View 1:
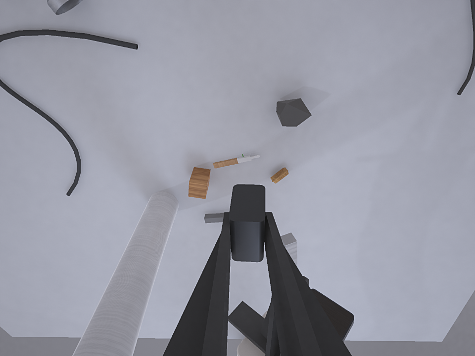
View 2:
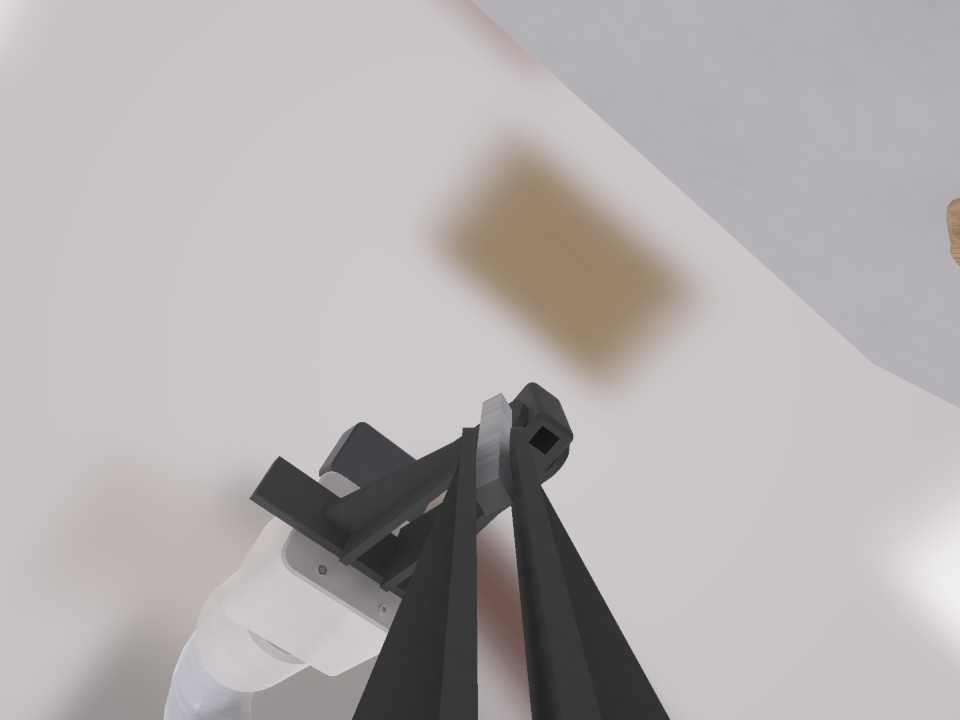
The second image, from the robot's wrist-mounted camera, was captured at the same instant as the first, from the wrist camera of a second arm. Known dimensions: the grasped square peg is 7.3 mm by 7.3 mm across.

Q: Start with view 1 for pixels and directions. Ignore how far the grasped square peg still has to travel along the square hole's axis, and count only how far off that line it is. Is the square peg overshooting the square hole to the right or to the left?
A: right

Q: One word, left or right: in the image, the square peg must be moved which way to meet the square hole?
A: left

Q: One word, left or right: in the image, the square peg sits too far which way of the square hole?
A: right

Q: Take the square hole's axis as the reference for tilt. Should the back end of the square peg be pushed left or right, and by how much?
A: Left, 6°
